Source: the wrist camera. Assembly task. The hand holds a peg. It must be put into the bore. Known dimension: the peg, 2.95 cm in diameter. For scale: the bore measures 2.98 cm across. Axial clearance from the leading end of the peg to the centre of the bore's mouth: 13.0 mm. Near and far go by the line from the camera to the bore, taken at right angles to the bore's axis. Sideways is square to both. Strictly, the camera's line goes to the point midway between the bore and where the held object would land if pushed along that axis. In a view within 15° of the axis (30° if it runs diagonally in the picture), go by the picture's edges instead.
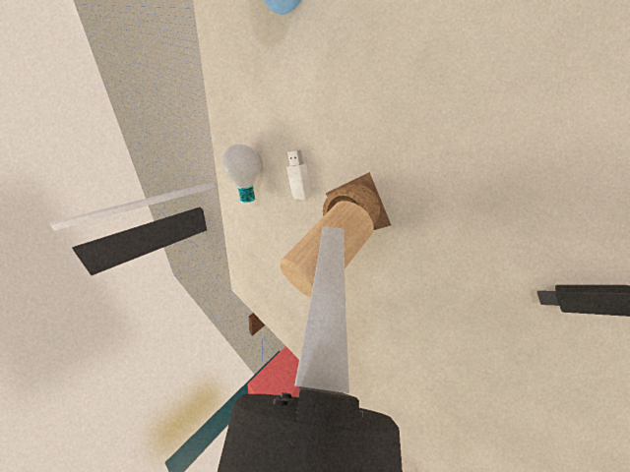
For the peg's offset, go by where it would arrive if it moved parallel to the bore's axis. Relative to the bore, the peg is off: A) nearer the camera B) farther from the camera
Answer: A
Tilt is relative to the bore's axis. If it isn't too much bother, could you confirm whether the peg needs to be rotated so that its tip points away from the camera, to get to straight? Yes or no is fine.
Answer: Yes
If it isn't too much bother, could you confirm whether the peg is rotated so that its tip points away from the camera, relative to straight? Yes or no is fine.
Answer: No
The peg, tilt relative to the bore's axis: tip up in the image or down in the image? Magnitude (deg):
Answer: up, 11 deg
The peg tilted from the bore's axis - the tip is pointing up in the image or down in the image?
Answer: up
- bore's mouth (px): [344, 215]
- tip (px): [354, 218]
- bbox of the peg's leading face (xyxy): [337, 201, 372, 233]
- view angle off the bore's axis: 33 deg
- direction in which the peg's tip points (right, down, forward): [0.62, -0.64, 0.45]
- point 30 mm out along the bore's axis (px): [322, 230]
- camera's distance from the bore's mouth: 16.2 cm
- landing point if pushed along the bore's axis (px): [362, 212]
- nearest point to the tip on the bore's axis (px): [335, 221]
